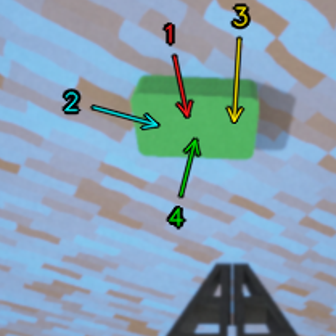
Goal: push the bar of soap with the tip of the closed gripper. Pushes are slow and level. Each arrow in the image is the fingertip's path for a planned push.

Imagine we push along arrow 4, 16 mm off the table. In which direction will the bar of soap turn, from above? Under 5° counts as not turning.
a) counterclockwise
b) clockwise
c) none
c
